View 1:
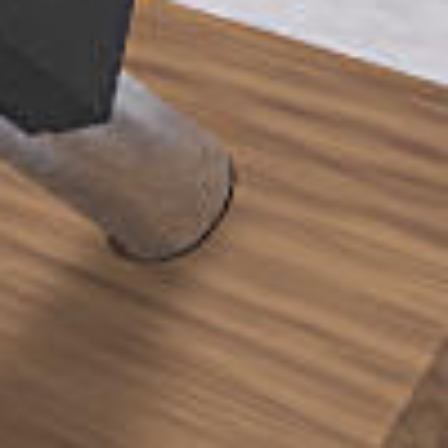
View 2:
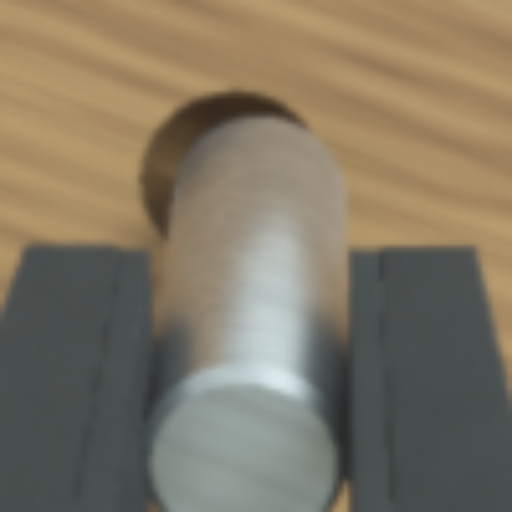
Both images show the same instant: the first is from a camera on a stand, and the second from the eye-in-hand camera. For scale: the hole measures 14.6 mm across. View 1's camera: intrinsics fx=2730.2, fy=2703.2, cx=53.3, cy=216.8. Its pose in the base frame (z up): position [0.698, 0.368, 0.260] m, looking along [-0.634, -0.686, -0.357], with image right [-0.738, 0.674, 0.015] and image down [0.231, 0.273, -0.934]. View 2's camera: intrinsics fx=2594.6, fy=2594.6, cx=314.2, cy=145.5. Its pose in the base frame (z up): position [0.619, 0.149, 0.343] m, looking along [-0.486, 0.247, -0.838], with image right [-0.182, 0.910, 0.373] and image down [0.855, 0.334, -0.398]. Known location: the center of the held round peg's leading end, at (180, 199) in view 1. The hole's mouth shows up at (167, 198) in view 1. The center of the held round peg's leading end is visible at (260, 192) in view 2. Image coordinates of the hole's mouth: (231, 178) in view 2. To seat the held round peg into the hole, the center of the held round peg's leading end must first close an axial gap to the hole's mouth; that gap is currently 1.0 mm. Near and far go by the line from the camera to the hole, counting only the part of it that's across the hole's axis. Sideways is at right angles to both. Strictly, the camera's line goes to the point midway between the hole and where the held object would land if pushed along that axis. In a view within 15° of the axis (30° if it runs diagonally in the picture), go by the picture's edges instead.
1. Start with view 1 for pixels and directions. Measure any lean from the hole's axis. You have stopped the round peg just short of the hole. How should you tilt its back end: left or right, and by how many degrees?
Right, 7°

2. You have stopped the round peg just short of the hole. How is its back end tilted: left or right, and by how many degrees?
Left, 7°

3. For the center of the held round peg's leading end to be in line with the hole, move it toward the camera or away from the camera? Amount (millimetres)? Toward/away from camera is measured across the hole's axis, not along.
Away, 2.2 mm

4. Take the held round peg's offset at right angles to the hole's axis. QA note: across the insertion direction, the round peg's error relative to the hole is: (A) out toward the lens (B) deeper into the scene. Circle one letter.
A
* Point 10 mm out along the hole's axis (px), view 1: (115, 146)
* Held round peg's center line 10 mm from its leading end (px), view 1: (115, 153)
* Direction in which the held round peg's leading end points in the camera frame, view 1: [0.63, 0.43, 0.64]
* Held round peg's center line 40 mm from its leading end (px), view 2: (245, 437)
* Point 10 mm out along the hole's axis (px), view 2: (245, 224)
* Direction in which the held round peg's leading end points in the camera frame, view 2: [0.00, -0.38, 0.93]
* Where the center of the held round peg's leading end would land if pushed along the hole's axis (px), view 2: (258, 188)
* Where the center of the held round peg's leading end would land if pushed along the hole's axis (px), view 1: (185, 204)
